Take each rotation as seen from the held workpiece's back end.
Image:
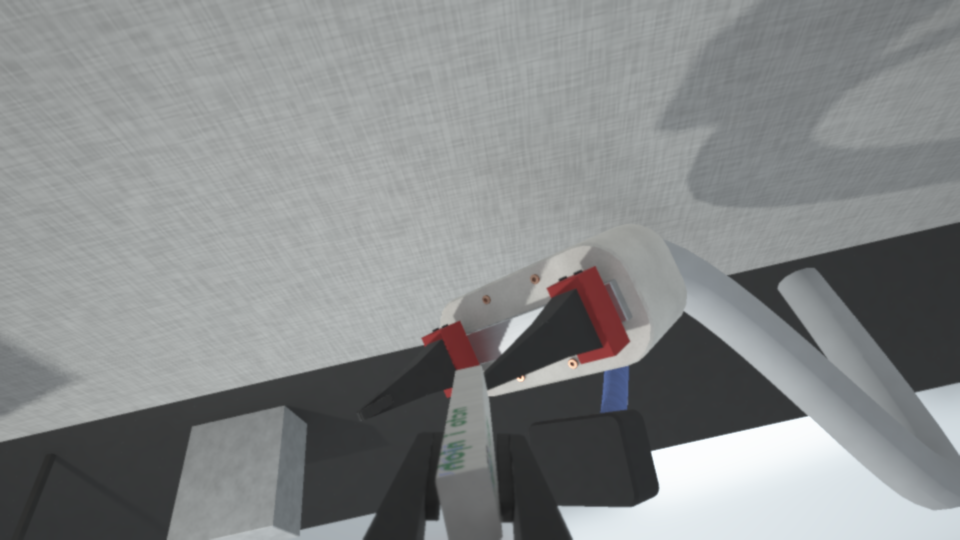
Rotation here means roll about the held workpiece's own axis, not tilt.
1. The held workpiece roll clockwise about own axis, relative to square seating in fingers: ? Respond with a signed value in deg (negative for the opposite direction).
-14
